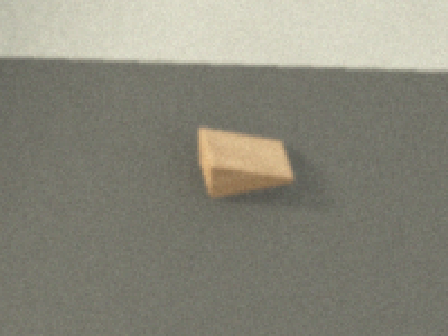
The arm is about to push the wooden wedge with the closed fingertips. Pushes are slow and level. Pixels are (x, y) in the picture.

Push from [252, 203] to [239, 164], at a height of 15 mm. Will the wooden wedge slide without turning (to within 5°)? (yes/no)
yes
